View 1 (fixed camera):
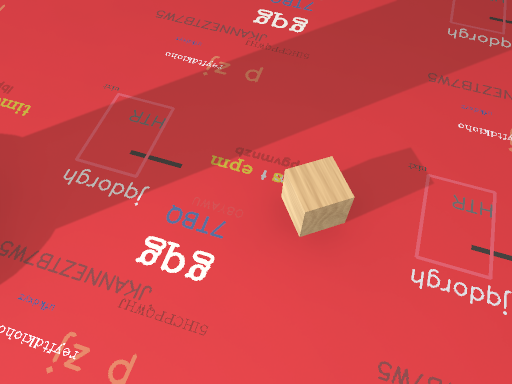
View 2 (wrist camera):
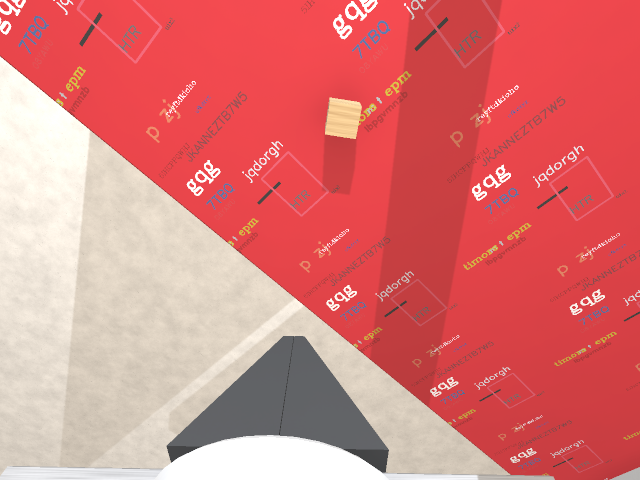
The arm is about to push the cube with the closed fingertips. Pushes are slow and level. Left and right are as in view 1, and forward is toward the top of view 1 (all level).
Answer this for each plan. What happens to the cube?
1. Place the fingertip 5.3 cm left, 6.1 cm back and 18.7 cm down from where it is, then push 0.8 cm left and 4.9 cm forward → It slides, and turns clockwise by about 20° (seen from above).
